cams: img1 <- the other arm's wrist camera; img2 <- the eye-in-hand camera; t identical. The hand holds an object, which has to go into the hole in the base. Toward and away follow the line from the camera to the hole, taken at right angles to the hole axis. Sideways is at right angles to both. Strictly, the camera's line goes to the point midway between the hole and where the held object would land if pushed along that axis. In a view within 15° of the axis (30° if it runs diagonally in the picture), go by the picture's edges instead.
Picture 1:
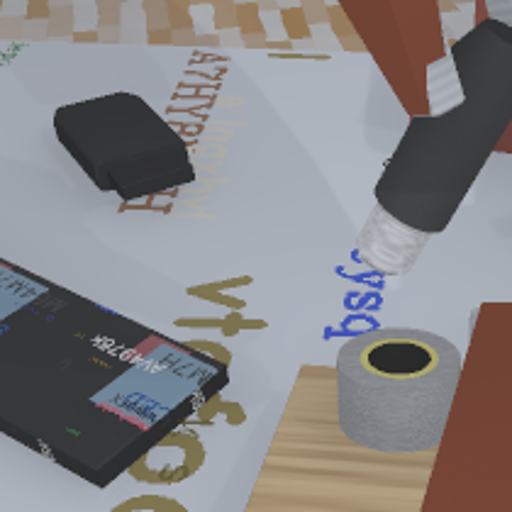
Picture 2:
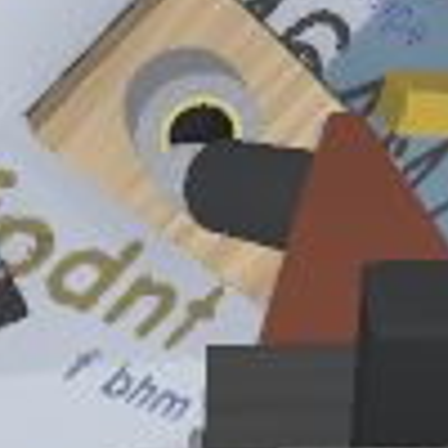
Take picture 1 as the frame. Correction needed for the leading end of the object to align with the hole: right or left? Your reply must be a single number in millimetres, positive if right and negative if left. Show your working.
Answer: Tip at x=379, y=260, hole at x=399, y=358
Gap along the axis ≈ 18.9 mm
Pushed straight in, it lands at x=379, y=340
Its miss has a component of 19.7 px left
Scale that way ≈ 4.73 px/mm
Offset = 19.7 / 4.73 = 4.2 mm
Final answer: 4.2
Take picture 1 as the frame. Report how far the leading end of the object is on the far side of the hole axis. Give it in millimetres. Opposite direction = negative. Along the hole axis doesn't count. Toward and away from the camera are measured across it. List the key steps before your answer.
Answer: Picture 1: tip at x=379, y=260, hole at x=399, y=358
Picture 2: tip at x=180, y=176, hole at x=201, y=135
Let g be the gap along the axis, d the offset away from picture 1's camera, and s the offset to the right in picture 1
s ≈ -4.2 mm
In picture 1 it looks 19.8 mm out along the axis: 0.86 g + 0.51 d + 0.01 s = 19.8
In picture 2 it looks 4.6 mm out along the axis: 0.46 g - 0.8 d - 0.39 s = 4.6
Solving: g = 18.8 mm, d = 7.1 mm
Final answer: 7.1
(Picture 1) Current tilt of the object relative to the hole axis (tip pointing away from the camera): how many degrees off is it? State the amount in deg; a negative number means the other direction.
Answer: 7
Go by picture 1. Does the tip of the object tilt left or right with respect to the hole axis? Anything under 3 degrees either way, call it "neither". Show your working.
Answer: Tip at x=379, y=260
50 mm back along its center line: x=502, y=47
If it were straight, that would be at x=379, y=5
The difference has a component of 123.0 px right
At about 5.61 px/mm, that's 123.0 / 5.61 = 21.9 mm
Its rear end leans asin(21.9 / 50) = 26° that way, so its tip points left
Final answer: Left
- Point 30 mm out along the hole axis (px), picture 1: x=400, y=224
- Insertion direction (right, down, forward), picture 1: [-0.05, 0.84, 0.53]
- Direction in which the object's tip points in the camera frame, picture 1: [-0.48, 0.69, 0.53]
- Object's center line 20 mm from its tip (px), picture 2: x=245, y=190
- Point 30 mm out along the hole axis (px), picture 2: x=240, y=206
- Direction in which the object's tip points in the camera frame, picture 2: [-0.63, -0.15, 0.76]
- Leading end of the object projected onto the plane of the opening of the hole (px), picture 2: x=160, y=133
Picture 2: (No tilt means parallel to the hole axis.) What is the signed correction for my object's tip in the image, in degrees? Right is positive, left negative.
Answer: 26°
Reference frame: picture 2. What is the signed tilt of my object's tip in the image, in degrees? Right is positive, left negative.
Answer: -26°
